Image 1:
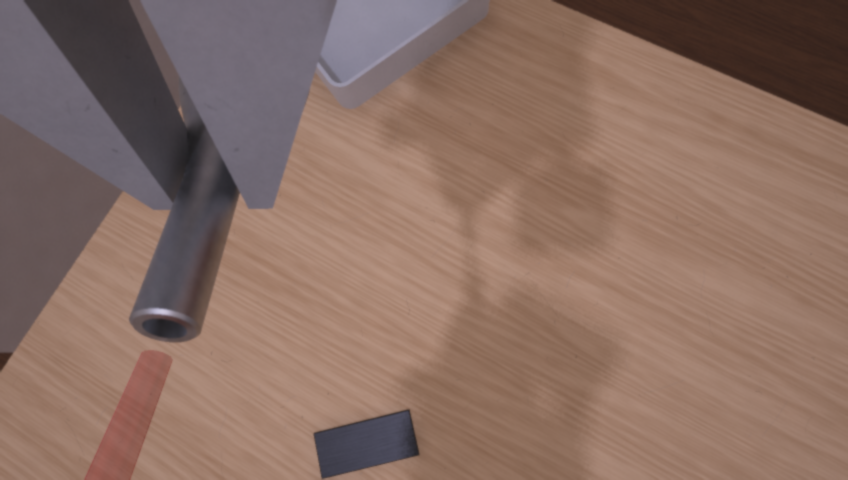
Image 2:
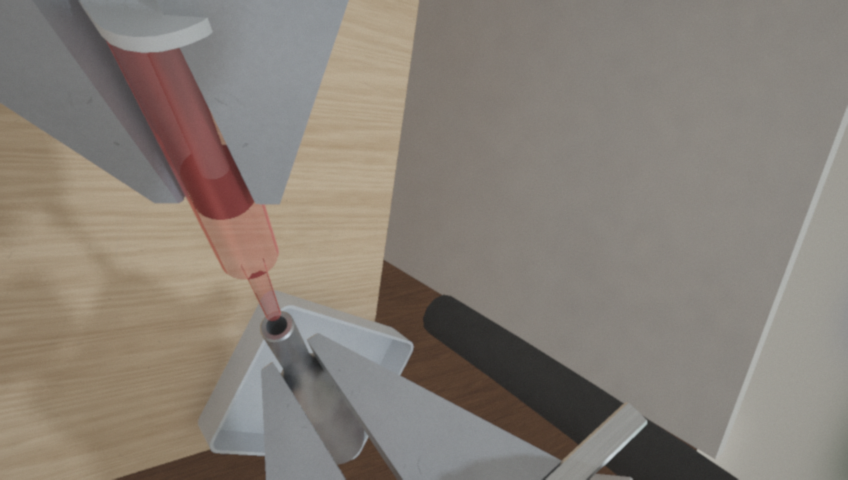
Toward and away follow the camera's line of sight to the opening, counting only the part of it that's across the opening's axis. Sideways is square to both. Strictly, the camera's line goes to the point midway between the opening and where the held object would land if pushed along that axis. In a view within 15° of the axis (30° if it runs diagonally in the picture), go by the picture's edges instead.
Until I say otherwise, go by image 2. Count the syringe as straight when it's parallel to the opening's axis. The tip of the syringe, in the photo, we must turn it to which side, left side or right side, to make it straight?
right
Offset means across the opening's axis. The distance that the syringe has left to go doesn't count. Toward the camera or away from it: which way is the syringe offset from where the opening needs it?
Away
